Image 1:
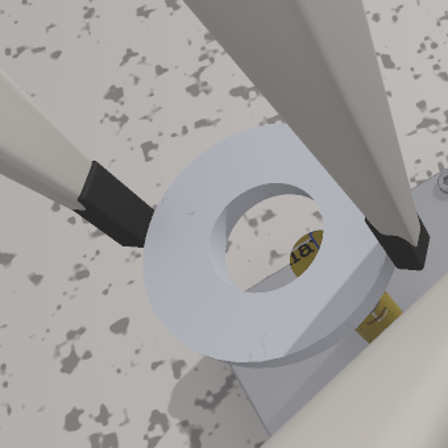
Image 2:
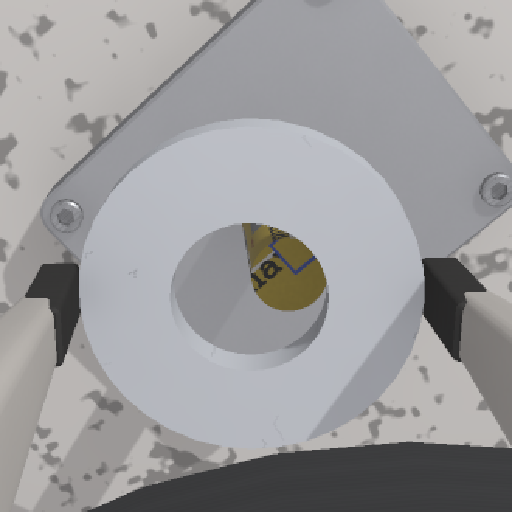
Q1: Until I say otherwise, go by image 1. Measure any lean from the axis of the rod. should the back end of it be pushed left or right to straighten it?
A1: right
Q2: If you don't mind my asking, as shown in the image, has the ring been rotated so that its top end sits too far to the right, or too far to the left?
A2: Its top end sits 5° too far to the left.
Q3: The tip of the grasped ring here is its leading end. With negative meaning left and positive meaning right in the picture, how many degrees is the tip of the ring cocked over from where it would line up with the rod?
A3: 5°
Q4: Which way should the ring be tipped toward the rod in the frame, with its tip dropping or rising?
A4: dropping
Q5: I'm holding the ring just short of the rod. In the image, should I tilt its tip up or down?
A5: Down
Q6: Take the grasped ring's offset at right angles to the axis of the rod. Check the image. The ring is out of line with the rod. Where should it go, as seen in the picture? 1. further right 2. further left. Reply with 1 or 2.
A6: 1
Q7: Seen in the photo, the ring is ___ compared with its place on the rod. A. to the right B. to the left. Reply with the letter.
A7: B
